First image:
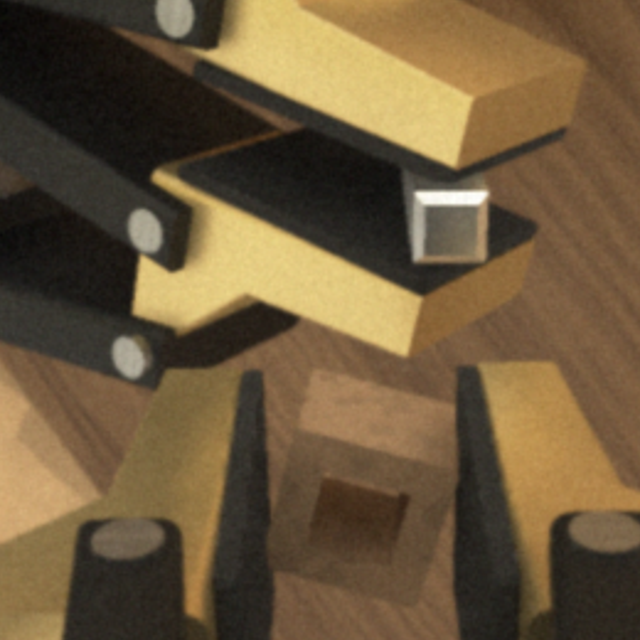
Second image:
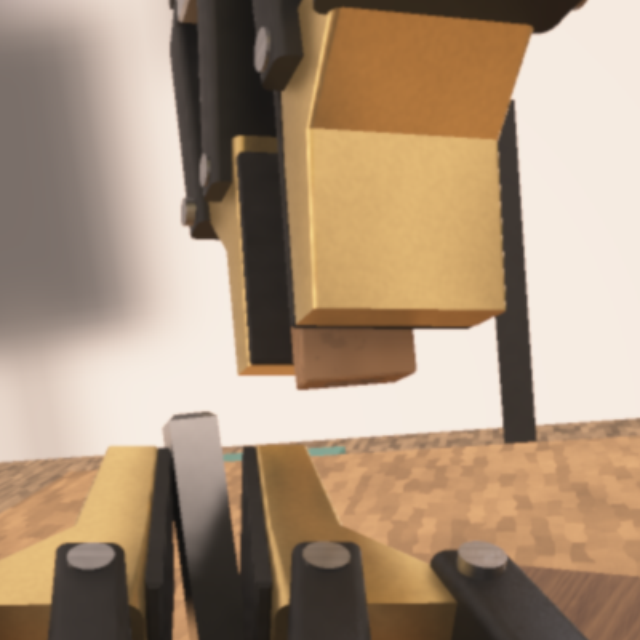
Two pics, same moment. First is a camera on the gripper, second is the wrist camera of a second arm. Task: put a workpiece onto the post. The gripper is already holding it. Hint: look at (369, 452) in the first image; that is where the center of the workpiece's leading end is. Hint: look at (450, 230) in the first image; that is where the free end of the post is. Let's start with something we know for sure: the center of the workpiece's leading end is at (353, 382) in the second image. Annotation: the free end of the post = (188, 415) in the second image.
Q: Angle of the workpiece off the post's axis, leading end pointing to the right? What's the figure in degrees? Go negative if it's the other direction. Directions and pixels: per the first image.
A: 5.6
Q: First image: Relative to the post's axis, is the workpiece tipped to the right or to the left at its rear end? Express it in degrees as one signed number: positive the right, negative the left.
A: -5.6
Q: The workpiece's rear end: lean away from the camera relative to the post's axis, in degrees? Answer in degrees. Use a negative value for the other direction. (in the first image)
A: 1.4
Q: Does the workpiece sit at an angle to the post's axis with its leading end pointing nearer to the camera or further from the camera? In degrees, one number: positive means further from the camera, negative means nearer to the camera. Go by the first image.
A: -1.4
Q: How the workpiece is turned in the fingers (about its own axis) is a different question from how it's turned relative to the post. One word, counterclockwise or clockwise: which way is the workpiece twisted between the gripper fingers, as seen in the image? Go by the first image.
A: clockwise
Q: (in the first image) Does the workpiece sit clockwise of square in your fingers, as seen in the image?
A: Yes
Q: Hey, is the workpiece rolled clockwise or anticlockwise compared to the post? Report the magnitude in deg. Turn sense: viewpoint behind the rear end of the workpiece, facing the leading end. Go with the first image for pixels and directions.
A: 13.9 degrees clockwise
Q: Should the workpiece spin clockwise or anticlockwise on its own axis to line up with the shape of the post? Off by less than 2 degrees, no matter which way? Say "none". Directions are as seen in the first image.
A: Anticlockwise
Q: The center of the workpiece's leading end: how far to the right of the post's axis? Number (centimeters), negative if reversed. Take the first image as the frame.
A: -0.9
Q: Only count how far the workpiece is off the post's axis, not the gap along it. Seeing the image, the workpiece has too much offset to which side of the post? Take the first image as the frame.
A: The left
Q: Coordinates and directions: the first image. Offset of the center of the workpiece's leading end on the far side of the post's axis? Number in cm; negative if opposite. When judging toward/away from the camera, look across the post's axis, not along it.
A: 2.0
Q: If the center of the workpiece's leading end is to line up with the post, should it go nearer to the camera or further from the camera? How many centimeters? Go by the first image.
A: 2.0 cm nearer
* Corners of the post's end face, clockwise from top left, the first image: (424, 204), (478, 204), (476, 255), (423, 255)
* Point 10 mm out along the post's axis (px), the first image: (459, 266)
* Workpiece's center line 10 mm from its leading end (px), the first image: (359, 508)
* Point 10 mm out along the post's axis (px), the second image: (178, 340)
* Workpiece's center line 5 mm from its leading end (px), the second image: (349, 343)
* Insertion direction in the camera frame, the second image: [0.13, 0.99, -0.10]
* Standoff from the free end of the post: 0.1 cm
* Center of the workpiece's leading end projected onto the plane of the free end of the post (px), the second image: (354, 390)
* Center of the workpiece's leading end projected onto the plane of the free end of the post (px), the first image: (369, 447)
